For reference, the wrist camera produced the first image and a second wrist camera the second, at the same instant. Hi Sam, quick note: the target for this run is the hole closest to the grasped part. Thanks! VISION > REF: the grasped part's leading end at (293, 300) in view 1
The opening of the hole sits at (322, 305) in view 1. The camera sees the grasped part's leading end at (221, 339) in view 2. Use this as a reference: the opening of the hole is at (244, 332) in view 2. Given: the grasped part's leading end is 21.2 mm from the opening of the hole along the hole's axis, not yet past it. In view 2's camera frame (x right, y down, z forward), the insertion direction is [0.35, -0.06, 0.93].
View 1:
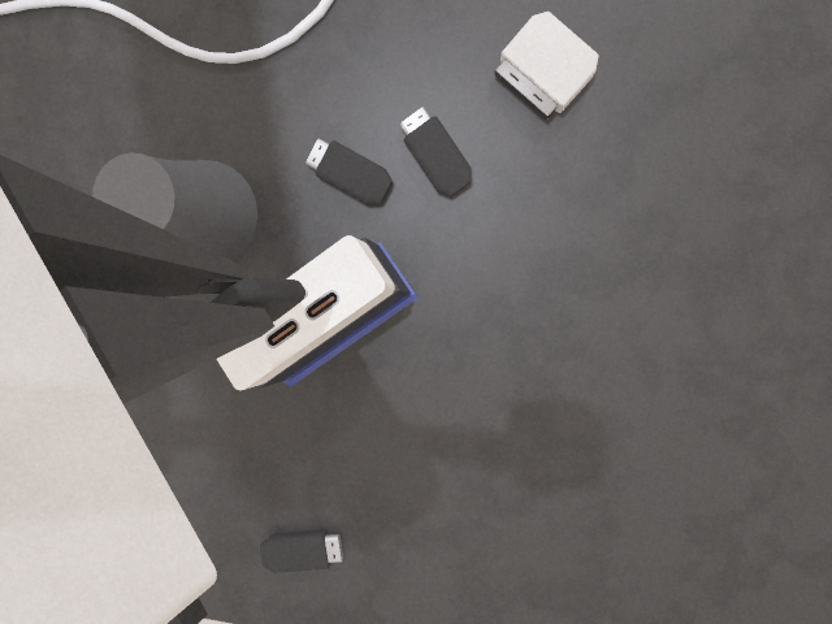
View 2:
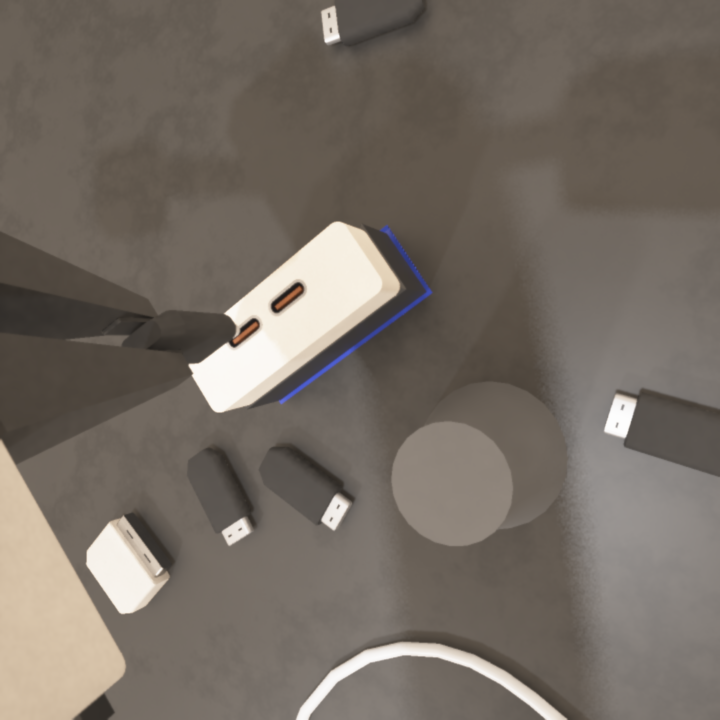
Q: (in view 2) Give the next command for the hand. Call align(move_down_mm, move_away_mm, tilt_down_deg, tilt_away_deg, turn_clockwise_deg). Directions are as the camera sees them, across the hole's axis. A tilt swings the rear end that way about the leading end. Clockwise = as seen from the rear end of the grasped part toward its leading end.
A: align(-1.6, 4.3, 2, 6, 0)

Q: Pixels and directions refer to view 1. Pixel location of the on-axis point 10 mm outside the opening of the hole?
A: (313, 304)

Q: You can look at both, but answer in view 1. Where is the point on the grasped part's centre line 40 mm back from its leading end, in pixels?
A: (231, 302)

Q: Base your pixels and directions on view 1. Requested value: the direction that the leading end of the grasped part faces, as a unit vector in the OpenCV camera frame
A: [0.26, -0.03, 0.97]

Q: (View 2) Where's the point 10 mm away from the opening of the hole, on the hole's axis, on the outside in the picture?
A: (228, 333)

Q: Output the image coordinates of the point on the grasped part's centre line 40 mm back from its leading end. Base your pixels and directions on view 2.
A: (150, 339)

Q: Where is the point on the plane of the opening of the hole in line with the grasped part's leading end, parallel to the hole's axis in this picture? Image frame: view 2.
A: (254, 336)

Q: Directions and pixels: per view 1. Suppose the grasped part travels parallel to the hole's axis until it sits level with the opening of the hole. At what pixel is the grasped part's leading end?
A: (312, 301)

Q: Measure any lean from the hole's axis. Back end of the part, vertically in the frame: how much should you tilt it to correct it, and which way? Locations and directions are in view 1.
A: 2°, up

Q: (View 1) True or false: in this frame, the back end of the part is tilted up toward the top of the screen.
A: False
